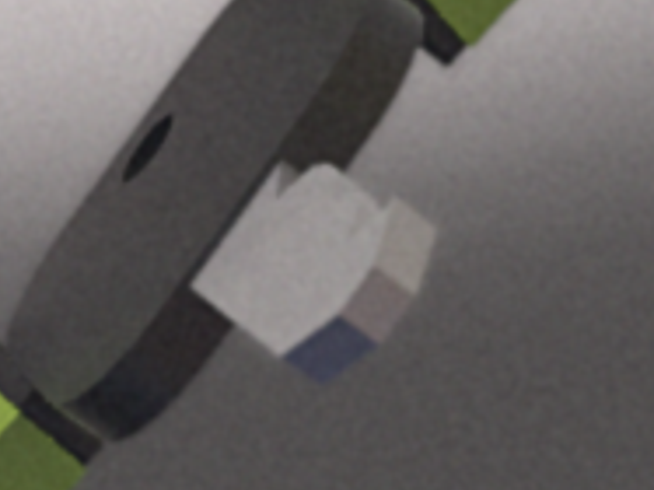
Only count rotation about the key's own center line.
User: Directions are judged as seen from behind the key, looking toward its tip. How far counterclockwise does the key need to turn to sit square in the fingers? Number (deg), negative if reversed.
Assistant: 7
